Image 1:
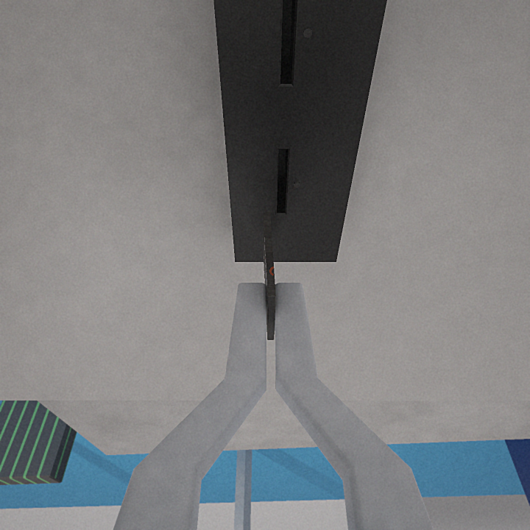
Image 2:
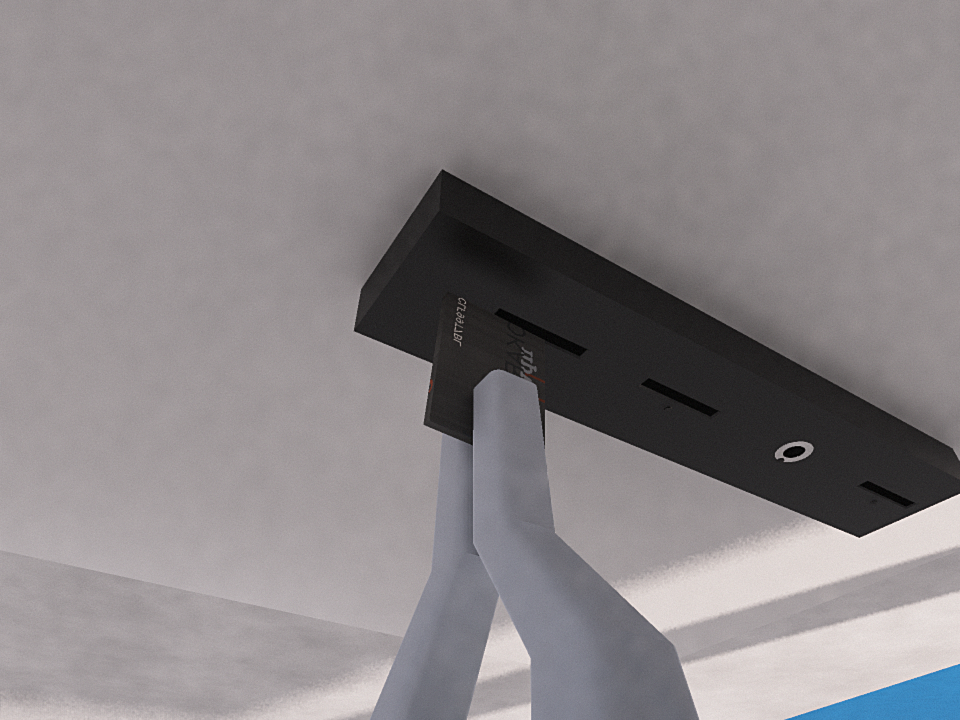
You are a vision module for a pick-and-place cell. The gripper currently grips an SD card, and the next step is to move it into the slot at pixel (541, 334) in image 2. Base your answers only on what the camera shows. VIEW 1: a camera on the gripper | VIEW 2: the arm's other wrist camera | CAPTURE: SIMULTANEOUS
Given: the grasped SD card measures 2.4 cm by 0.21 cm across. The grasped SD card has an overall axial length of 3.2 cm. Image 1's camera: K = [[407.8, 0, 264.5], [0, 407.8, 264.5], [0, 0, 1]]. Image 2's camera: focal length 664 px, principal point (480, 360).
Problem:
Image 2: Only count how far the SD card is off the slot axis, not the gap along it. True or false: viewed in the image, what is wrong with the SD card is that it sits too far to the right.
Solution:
False

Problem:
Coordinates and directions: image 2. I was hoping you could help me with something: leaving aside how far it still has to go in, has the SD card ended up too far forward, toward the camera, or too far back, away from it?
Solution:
forward

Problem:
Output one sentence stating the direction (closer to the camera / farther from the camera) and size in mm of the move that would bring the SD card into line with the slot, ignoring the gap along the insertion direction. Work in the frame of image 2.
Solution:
Move it 14 mm farther from the camera.

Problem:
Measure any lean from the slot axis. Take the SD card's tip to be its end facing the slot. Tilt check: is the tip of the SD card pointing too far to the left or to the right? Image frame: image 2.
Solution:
right

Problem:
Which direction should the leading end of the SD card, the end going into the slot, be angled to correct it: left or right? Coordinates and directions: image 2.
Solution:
left

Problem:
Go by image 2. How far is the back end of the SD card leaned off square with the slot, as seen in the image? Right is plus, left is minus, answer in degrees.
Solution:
-4°
